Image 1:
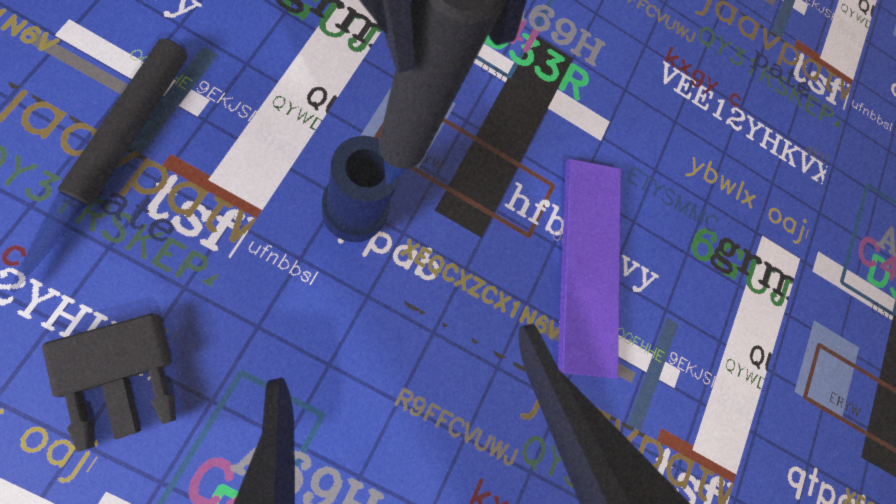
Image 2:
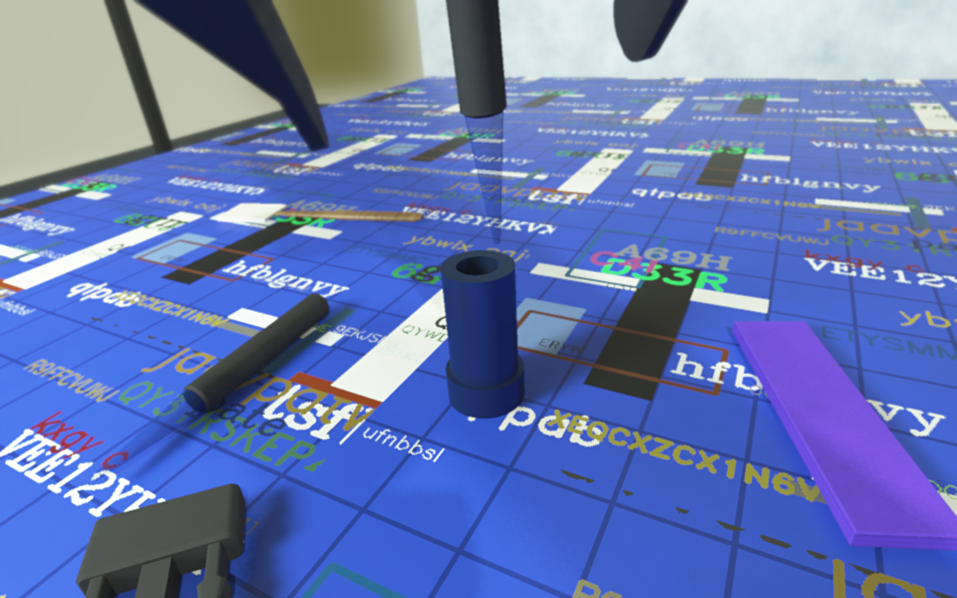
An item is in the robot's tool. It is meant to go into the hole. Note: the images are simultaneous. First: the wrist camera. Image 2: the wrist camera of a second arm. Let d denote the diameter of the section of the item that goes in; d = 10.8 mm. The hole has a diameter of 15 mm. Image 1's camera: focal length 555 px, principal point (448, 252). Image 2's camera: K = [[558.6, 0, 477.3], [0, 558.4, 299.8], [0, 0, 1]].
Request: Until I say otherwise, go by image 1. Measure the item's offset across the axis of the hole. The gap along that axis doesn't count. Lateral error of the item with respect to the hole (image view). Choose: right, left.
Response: Right

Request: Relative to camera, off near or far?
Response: Near

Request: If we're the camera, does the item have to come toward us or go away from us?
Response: away from us

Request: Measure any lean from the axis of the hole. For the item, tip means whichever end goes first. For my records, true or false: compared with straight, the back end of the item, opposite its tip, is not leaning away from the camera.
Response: True
